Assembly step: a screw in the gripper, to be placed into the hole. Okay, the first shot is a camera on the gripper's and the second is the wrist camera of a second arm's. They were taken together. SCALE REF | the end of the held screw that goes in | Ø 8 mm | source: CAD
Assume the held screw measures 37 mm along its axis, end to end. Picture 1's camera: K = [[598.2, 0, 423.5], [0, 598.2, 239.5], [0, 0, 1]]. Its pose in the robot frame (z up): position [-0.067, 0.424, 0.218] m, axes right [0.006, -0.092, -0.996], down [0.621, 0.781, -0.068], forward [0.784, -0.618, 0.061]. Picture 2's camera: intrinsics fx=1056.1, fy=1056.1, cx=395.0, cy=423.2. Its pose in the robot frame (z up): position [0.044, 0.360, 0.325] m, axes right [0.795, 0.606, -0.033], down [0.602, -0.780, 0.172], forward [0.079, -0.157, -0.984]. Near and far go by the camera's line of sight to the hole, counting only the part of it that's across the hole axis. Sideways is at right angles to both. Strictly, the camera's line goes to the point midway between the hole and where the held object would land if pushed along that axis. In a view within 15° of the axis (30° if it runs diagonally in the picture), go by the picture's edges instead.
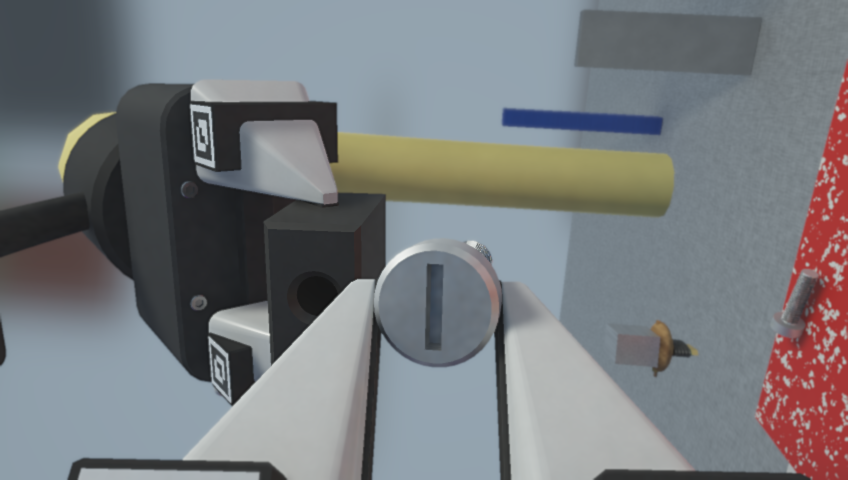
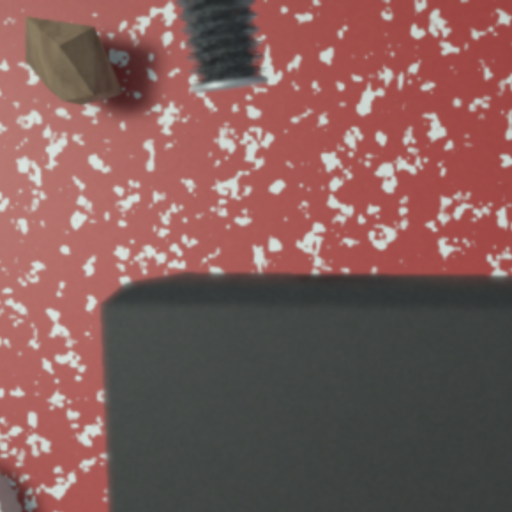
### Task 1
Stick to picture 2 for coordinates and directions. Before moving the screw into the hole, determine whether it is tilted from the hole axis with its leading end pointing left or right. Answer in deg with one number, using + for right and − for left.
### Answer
9
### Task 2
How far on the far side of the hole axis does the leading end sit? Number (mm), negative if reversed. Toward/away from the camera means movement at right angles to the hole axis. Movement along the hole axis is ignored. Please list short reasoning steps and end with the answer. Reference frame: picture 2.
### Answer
Picture 2: leading end at [230, 87], hole at [373, 278]
Picture 1: leading end at [470, 262], hole at [315, 298]
Let g be the gap along the axis, d the offset away from picture 2's camera, and s the offset to the right in picture 2
s ≈ -11.7 mm
In picture 2 it looks 18.7 mm out along the axis: 1.0 g + 0.04 d = 18.7
In picture 1 it looks 18.3 mm across the axis (right is positive): 0.76 d + 0.66 s = 18.3
Solving: g = 17.3 mm, d = 34.2 mm
Answer: 34.2
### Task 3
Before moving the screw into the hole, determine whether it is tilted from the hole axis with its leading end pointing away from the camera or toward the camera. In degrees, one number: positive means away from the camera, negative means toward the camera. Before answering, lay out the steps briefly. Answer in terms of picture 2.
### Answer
If it were straight, the screw would be seen about 97° from end-on
It's seen about 92° from end-on
Its rear end leans 97 - 92 = 5° toward the camera, so its leading end points away from the camera
Answer: 5
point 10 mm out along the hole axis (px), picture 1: [302, 316]
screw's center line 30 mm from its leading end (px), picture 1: [443, 295]
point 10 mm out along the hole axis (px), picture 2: [373, 134]
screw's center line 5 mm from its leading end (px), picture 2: [221, 34]
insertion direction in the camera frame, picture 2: [-0.01, 0.98, 0.18]
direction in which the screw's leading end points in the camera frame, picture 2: [0.13, 0.95, 0.29]
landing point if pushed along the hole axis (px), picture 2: [233, 263]
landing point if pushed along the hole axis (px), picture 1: [471, 237]
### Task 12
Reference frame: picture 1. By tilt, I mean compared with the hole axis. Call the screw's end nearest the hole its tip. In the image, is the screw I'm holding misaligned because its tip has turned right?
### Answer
Yes
